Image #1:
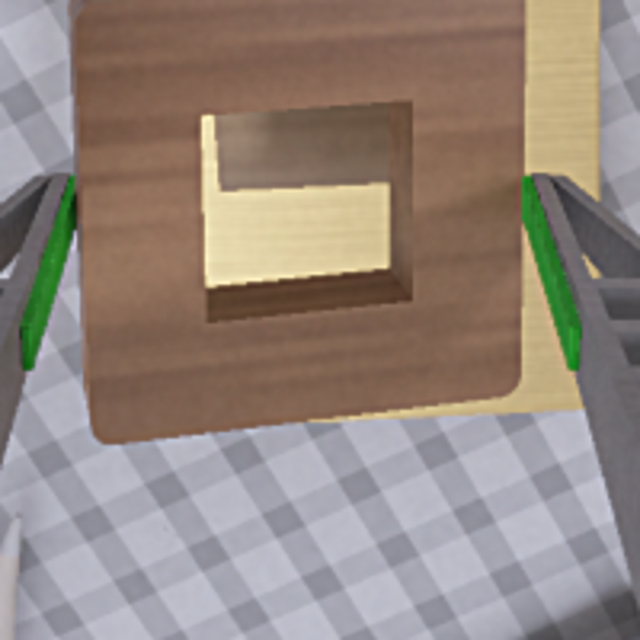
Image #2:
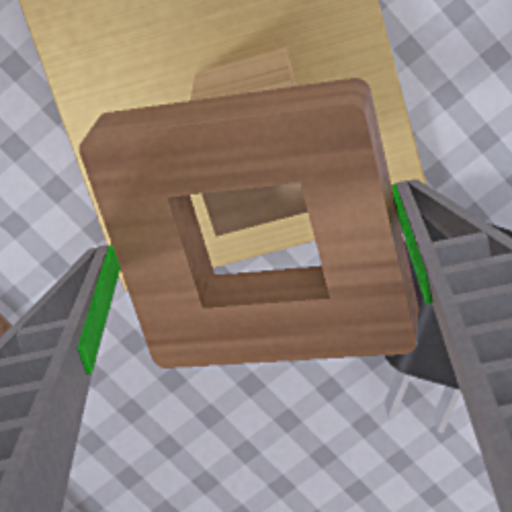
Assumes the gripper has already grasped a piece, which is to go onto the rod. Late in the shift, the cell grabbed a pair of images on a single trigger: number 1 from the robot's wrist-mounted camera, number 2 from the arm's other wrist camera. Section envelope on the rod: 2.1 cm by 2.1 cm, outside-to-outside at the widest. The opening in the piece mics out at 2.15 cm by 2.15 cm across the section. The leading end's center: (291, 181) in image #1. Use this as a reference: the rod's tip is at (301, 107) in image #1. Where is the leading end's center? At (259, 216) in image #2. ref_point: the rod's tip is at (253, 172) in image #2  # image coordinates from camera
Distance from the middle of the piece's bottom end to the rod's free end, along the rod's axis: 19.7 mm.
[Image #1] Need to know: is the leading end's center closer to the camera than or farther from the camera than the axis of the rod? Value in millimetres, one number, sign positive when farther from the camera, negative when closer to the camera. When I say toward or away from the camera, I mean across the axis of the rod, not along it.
0.1
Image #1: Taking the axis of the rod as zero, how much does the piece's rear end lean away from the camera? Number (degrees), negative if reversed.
-7
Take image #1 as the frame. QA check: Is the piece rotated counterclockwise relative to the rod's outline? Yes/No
No
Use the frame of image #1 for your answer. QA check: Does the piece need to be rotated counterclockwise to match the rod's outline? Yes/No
Yes
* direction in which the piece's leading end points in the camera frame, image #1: [-0.22, -0.17, 0.96]
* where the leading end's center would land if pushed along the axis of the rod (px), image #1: (292, 107)
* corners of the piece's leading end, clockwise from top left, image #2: (94, 113), (368, 74), (420, 316), (169, 334)
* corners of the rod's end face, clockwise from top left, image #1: (206, 28), (387, 19), (393, 183), (219, 192)
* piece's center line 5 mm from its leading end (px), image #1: (301, 197)
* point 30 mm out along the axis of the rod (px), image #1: (301, 226)
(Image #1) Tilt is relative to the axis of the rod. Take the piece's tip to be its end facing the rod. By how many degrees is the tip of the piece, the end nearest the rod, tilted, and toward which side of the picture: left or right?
13° to the left
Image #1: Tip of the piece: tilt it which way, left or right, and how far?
13° to the right
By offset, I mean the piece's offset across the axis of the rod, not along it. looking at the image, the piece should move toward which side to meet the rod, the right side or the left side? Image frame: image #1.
the right side
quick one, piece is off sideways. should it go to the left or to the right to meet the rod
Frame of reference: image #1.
to the right
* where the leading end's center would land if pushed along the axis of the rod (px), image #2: (259, 170)
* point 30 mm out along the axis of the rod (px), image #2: (253, 246)
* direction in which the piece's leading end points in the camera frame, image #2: [0.19, -0.42, 0.89]
